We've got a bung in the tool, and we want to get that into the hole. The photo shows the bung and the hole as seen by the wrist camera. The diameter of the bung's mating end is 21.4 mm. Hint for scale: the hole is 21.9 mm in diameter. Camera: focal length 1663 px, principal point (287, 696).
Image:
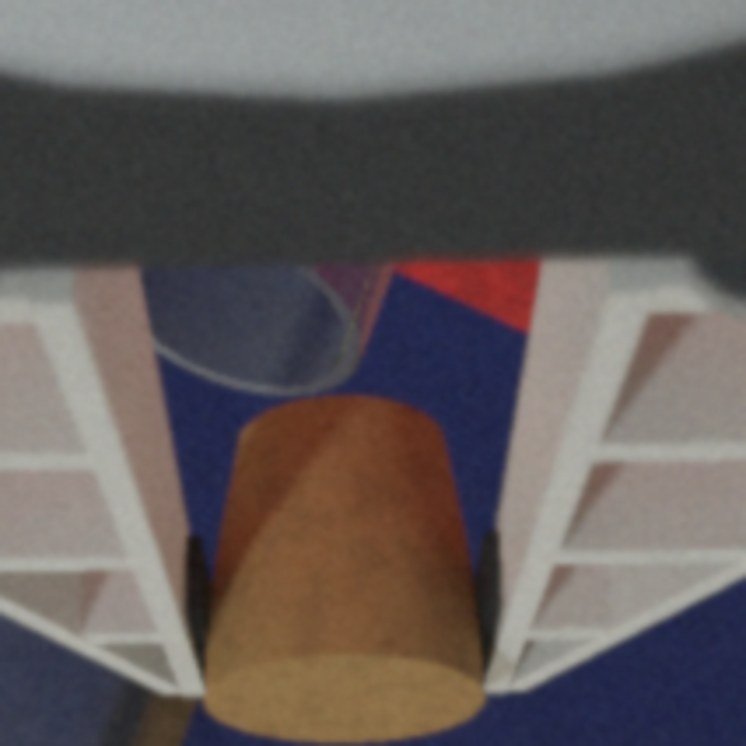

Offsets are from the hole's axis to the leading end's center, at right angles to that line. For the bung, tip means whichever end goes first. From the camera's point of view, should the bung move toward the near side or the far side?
Toward the far side.

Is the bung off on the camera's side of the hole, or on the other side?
the camera's side

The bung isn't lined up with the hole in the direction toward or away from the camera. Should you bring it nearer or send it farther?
Farther

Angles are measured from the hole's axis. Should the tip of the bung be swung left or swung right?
It should be swung right.

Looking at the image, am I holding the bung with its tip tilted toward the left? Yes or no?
Yes

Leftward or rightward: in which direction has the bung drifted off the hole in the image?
Rightward
